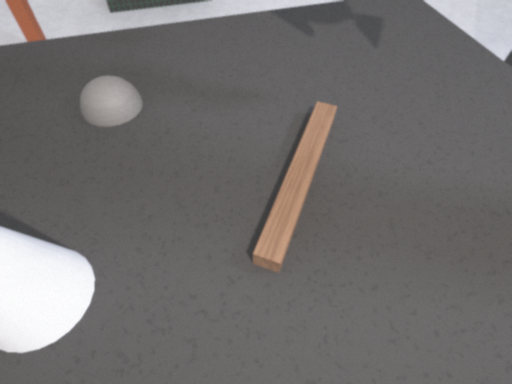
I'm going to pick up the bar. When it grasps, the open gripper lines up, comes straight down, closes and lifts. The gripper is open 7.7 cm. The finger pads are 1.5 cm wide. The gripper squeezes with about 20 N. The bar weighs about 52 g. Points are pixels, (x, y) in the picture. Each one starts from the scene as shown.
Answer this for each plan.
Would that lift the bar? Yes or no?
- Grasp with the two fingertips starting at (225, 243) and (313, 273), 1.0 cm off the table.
Yes
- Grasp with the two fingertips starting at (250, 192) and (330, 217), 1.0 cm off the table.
Yes
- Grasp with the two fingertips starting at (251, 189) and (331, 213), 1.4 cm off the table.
Yes
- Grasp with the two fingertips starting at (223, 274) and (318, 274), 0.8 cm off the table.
No
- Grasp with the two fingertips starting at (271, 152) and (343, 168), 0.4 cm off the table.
Yes
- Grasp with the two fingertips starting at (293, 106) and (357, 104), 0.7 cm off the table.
No
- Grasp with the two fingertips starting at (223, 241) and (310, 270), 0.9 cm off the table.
Yes
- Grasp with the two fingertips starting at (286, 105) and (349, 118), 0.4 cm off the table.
Yes
